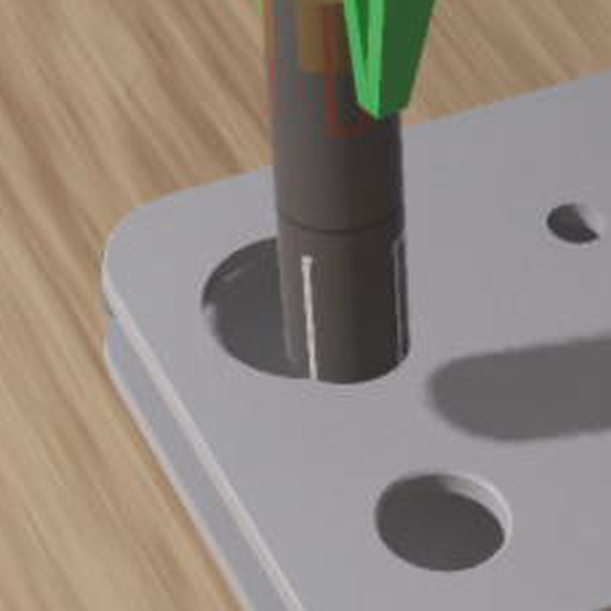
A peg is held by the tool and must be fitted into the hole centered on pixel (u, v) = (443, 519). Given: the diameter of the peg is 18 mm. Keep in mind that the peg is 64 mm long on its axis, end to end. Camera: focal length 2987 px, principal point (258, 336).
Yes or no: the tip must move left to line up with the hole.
no
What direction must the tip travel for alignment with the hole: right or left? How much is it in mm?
right, 15.7 mm
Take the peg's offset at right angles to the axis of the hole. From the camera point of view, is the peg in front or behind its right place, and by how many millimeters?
Behind, 19.4 mm
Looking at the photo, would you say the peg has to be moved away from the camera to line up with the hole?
No
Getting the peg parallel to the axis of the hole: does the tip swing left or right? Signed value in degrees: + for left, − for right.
6
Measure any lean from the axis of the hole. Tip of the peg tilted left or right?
Right
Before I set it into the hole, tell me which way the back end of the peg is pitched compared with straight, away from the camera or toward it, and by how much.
Away from the camera by 6°
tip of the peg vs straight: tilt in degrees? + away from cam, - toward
-6°
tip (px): (348, 344)
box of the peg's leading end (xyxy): [285, 305, 410, 384]
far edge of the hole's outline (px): (446, 471)
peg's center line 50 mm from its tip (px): (331, 54)
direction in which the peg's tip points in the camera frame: [0.06, 0.78, 0.63]
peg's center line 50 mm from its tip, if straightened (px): (365, 78)
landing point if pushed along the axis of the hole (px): (343, 411)
